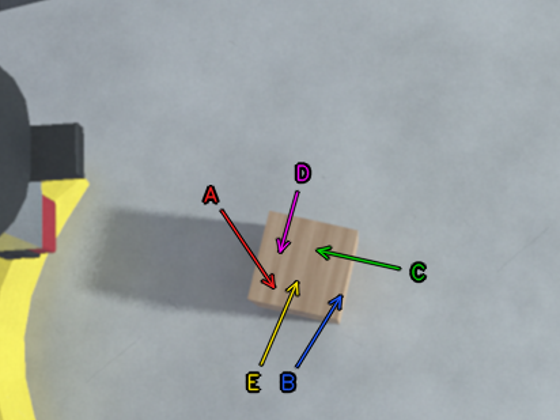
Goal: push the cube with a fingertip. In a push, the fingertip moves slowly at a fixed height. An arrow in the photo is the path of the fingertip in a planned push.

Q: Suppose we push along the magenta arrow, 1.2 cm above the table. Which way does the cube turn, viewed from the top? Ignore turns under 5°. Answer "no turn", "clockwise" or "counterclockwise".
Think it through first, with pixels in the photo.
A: The push goes from (297, 192) to (280, 251).
In the photo, it goes mostly down.
The center of mass is at (305, 269).
The push's line passes left of the center of mass.
Pushing down, left of the center of mass, turns it counterclockwise.
Answer: counterclockwise
